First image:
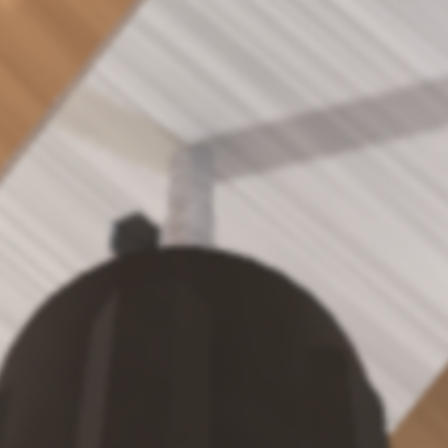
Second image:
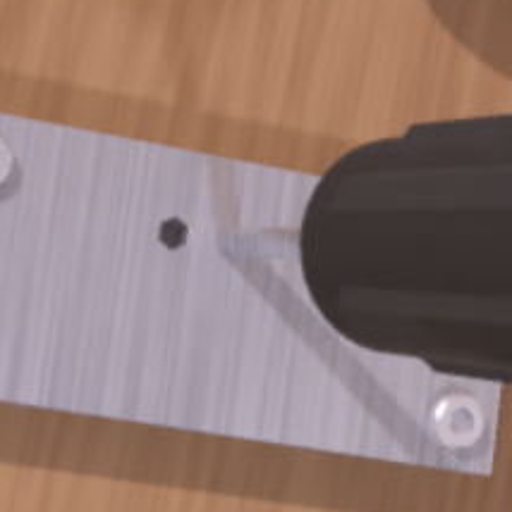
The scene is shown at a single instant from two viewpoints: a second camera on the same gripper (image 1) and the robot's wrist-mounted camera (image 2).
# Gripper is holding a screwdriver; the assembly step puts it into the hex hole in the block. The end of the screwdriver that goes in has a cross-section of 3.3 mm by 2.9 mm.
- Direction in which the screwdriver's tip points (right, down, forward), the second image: [-0.32, 0.01, 0.95]
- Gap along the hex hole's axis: 0.0003 m
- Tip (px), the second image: (230, 241)
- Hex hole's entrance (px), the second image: (174, 233)
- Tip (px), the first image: (192, 166)
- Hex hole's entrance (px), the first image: (135, 240)
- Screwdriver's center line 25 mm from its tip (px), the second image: (332, 244)
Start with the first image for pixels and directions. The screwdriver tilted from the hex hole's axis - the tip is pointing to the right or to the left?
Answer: Left
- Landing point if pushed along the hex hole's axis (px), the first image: (192, 165)
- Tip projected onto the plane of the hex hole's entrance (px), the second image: (229, 241)
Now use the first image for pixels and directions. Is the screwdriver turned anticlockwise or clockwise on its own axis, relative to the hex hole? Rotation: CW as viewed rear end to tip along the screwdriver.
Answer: Anticlockwise
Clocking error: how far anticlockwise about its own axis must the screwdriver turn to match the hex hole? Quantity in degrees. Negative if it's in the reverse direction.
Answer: -9
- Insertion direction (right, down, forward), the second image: [-0.28, 0.09, 0.96]
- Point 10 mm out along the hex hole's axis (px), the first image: (115, 303)
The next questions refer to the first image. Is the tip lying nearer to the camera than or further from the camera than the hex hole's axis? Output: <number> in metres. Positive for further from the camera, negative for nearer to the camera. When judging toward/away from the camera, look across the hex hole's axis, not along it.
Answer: -0.0061
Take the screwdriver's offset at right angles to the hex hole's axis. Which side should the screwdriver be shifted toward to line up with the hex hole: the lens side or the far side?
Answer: the far side
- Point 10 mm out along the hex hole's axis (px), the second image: (206, 226)
